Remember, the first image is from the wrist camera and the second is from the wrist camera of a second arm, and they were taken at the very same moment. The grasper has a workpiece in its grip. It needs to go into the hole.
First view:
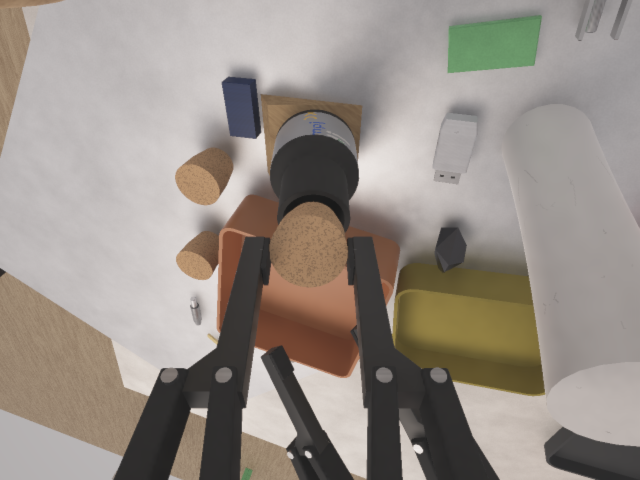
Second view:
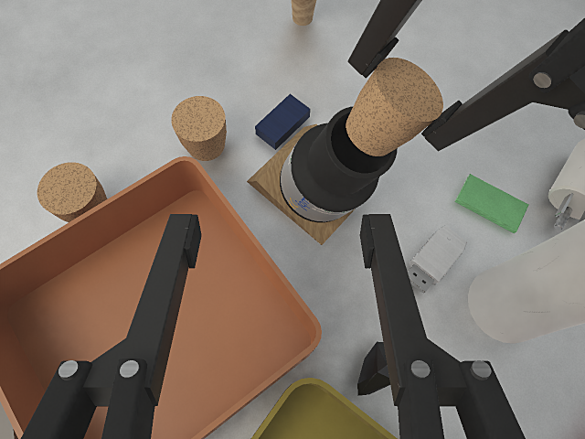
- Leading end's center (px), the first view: [312, 226]
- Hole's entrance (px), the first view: [313, 220]
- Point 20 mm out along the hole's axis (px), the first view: [313, 248]
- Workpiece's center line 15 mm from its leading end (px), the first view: [310, 238]
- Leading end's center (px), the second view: [369, 133]
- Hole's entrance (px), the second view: [362, 141]
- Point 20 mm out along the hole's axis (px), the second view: [380, 124]
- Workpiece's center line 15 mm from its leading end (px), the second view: [389, 112]
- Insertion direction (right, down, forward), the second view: [-0.22, 0.19, 0.96]
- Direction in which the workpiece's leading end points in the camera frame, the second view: [-0.39, 0.43, 0.81]
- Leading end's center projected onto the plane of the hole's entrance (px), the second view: [364, 139]
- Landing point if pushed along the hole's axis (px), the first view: [313, 217]

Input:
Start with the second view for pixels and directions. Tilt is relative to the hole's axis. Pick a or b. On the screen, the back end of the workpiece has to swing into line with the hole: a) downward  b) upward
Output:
a
